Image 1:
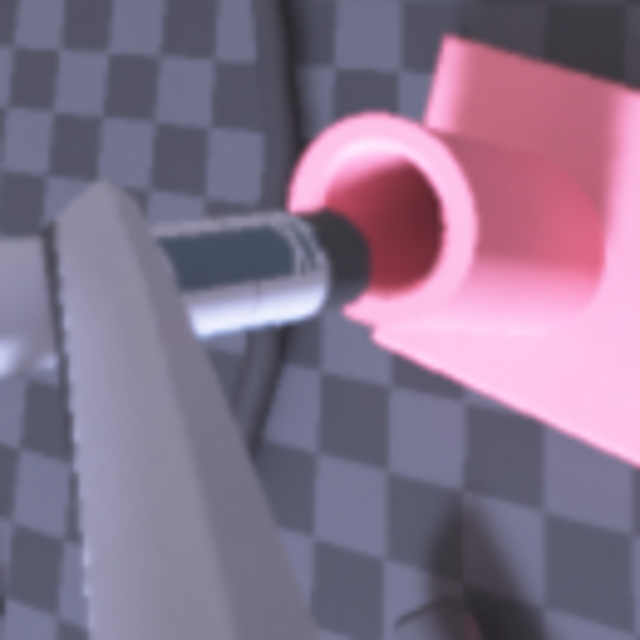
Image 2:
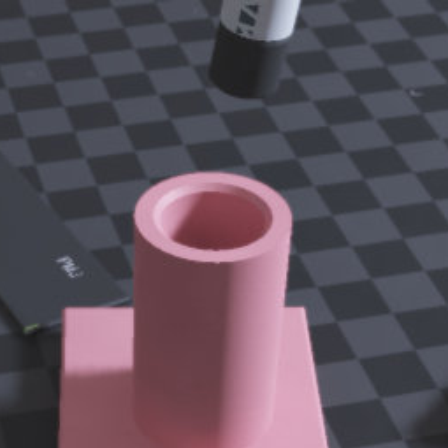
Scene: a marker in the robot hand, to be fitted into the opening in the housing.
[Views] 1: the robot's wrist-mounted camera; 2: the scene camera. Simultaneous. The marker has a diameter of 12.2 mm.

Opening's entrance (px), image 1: [378, 217]
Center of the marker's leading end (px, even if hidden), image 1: [333, 257]
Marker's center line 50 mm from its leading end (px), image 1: [82, 295]
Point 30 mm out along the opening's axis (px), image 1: [266, 199]
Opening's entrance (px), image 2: [212, 215]
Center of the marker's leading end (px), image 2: [242, 83]
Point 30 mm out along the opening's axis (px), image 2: [221, 63]
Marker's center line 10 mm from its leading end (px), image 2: [254, 30]
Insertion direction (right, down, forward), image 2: [0.01, 0.74, 0.67]
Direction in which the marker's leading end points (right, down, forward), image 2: [-0.13, 0.73, 0.67]
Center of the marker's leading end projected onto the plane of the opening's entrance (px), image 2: [235, 194]
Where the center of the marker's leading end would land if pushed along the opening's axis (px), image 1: [415, 267]
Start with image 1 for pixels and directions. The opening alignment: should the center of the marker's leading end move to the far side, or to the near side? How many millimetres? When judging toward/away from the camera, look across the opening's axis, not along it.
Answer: Far side, 5.6 mm
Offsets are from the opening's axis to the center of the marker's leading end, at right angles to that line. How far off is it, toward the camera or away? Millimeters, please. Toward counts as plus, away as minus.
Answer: +5.6 mm
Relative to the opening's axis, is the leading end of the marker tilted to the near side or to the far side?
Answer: Near side
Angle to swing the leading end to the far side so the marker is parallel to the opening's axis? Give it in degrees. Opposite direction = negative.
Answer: 2
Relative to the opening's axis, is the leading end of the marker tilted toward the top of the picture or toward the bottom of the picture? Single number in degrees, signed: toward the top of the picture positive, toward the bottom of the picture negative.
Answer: 8
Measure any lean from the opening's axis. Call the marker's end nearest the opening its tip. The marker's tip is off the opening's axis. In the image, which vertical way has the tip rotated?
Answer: Up
